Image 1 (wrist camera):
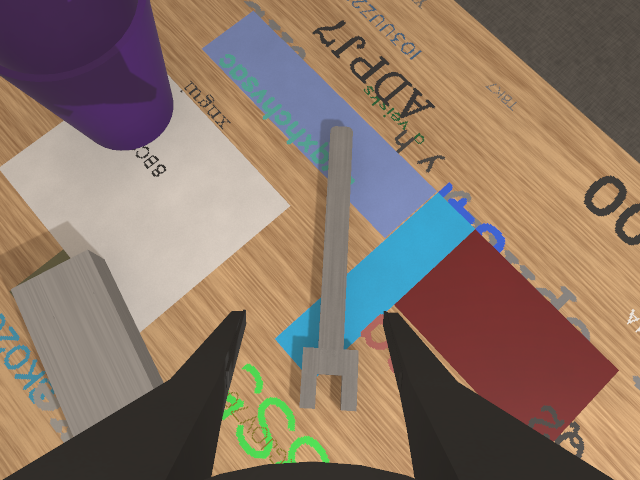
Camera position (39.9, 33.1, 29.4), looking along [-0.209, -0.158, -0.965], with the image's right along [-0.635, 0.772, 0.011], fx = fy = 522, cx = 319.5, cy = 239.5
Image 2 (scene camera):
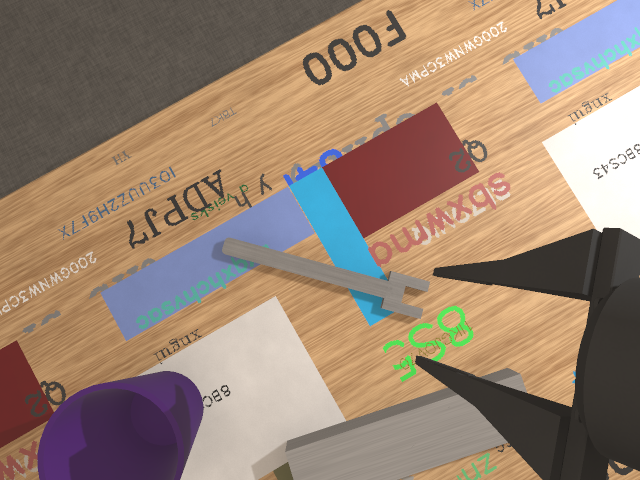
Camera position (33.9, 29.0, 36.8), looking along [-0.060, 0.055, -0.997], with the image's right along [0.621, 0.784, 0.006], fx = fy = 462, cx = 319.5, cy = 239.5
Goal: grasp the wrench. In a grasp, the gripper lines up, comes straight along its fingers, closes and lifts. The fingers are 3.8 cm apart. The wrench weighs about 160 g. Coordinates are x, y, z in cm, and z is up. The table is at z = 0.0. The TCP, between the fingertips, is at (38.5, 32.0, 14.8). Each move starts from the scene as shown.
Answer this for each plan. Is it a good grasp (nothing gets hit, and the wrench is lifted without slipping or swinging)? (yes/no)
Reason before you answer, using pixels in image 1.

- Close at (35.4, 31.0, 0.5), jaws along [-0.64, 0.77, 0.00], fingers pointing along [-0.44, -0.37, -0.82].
Open fingertips: (302, 292) and (370, 291)
Their height above the table: 0.5 cm
Way in: clear.
The fingers overlap it by 0.5 cm from their tips.
Width at the pads: 1.3 cm
Once gripped, the pads press on it head-on.
Weight: about 160 g
Center of mass: (334, 272)
The pads can hold that.
Answer: yes

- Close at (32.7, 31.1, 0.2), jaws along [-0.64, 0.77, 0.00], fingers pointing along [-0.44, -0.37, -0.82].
Open fingertips: (334, 260) and (400, 259)
Their height above the table: 0.2 cm
Way in: a finger hits the wrench at (334, 268).
Answer: no

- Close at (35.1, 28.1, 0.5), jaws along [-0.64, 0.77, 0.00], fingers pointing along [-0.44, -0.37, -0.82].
Open fingertips: (266, 257) and (333, 256)
Their height above the table: 0.5 cm
Way in: a finger hits the wrench at (334, 263).
Answer: no

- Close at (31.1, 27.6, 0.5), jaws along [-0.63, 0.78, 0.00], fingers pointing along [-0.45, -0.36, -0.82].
Open fingertips: (304, 199) and (369, 200)
Their height above the table: 0.5 cm
Way in: clear.
The fingers overlap it by 0.5 cm from their tips.
Width at the pads: 1.3 cm
Once gripped, the pads press on it head-on.
Weight: about 160 g
Center of mass: (334, 272)
The pads can hold that.
Answer: yes

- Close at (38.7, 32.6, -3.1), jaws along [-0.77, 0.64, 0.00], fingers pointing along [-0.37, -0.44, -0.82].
Open fingertips: (288, 367) and (350, 355)
Their height above the table: -3.1 cm
Way in: a finger hits the table at (363, 397).
Answer: no
